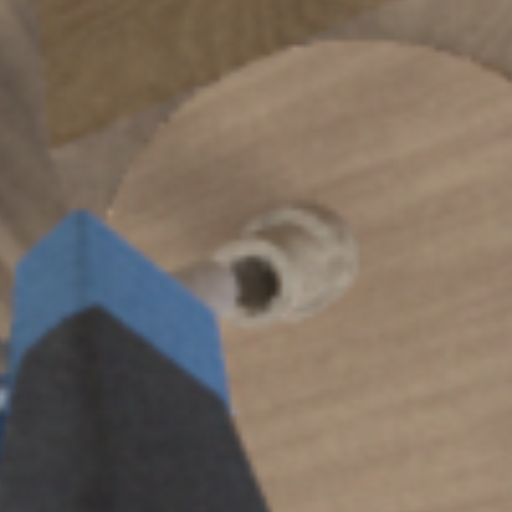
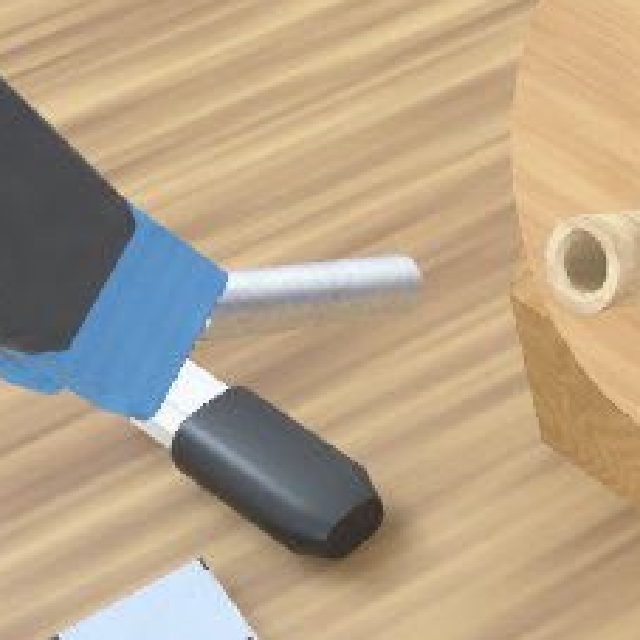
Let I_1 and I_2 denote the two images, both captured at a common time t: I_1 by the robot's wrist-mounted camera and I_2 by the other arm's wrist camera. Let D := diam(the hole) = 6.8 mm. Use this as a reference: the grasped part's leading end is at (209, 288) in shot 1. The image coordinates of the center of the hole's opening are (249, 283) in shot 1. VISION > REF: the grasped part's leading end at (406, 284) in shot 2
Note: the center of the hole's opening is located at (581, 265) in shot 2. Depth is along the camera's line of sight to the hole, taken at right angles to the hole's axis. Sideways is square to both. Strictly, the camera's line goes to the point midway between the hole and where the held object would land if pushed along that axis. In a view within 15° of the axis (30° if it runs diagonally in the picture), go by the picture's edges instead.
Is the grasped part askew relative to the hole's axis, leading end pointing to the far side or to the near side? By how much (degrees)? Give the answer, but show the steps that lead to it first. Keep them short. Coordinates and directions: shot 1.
If it were straight, the grasped part would be seen about 21° from end-on
It's seen about 21° from end-on
Its tail end leans 21 - 21 = 0°
Final answer: 0 degrees
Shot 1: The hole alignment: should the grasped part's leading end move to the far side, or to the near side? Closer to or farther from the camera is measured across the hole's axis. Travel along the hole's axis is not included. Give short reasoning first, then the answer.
Shot 1: leading end at (209, 288), hole at (249, 283)
Shot 2: leading end at (406, 284), hole at (581, 265)
Let g be the gap along the axis, d the offset away from shot 1's camera, and s the offset downward in shot 1
s ≈ -1.6 mm
In shot 1 it looks 4.0 mm out along the axis: 0.33 g + 0.94 d + 0.01 s = 4.0
In shot 2 it looks 18.8 mm out along the axis: 0.68 g - 0.67 d - 0.31 s = 18.8
Solving: g = 23.1 mm, d = -3.8 mm
Final answer: far side
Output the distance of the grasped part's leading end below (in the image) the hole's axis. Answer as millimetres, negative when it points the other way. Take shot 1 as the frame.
-1.6
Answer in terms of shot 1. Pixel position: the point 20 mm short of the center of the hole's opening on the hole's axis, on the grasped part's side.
(196, 311)
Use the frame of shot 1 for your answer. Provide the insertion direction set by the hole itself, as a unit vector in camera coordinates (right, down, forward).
[0.44, -0.21, 0.87]
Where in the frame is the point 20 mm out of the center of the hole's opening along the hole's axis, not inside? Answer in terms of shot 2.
(456, 279)
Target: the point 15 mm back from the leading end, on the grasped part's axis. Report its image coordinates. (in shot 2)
(295, 296)
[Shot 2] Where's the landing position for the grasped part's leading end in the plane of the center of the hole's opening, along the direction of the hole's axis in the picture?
(555, 266)
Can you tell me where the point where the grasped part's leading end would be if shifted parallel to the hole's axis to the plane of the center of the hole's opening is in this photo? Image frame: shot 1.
(270, 258)
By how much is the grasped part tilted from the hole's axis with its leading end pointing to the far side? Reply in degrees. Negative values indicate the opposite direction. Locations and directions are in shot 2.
0
